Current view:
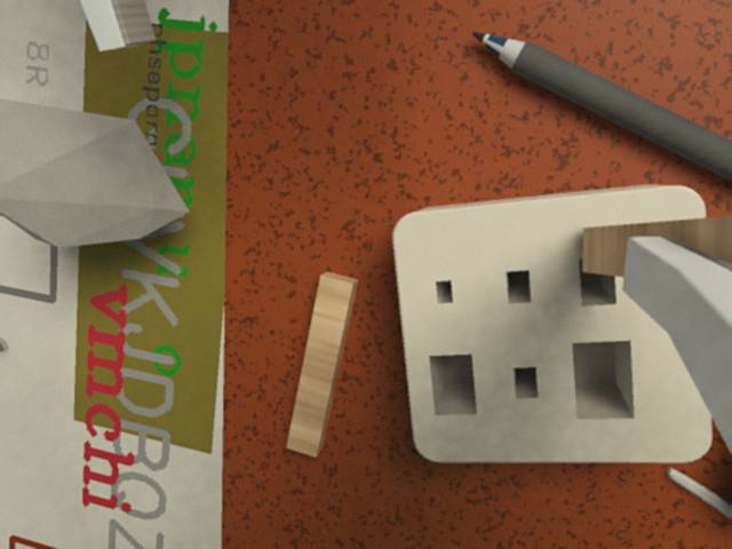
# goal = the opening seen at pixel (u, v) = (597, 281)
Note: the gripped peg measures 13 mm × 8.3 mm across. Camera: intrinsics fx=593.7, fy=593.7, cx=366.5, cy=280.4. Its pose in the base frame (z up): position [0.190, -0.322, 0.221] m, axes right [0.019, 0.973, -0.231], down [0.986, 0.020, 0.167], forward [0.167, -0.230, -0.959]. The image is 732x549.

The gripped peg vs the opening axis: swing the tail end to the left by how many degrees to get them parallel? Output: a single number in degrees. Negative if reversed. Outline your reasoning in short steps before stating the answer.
Leading end at (597, 249)
50 mm back along its center line: (685, 251)
If it were straight, that would be at (630, 277)
The difference has a component of 54.6 px to the right
At about 5.14 px/mm, that's 54.6 / 5.14 = 10.6 mm
Its tail end leans asin(10.6 / 50) = 12° that way, so its leading end points to the left
So: 12

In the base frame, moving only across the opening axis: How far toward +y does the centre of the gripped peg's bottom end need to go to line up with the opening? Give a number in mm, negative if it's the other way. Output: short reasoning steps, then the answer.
Move to the right ≈ 1.2 mm, along [0.02, 1.00, 0.00]
Move toward the bottom of the picture ≈ 10.0 mm, along [1.00, -0.02, 0.00]
y: 1.2 × 1.0 + 10.0 × -0.02 = 1.0 mm
So: 1.0

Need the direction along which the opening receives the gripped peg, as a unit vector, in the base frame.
[0.00, 0.00, -1.00]

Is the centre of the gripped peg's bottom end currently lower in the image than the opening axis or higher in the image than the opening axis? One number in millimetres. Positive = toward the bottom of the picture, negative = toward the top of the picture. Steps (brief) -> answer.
Leading end at (597, 249), opening at (597, 281)
Gap along the axis ≈ 2.8 mm
Pushed straight in, it lands at (595, 248)
Its miss has a component of 33.1 px toward the top of the picture
Scale that way ≈ 3.31 px/mm
Offset = 33.1 / 3.31 = 10.0 mm
So: -10.0

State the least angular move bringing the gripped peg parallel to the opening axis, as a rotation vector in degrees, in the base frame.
[12, 6, 0]

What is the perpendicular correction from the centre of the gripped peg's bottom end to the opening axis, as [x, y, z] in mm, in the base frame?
[10.0, 1.0, 0.0]

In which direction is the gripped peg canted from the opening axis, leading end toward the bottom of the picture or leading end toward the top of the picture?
Down

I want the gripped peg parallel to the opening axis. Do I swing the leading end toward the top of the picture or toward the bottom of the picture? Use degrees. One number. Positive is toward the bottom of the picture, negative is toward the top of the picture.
-6

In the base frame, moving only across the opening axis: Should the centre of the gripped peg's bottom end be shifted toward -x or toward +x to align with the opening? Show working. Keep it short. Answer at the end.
Move to the right ≈ 1.2 mm, along [0.02, 1.00, 0.00]
Move toward the bottom of the picture ≈ 10.0 mm, along [1.00, -0.02, 0.00]
x: 1.2 × 0.02 + 10.0 × 1.0 = 10.0 mm
So: +x

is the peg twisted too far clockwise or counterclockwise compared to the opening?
clockwise

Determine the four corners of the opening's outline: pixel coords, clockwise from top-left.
(579, 259), (614, 256), (616, 304), (581, 306)

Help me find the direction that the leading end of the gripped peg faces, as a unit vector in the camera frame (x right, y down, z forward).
[0.02, -0.06, 1.00]
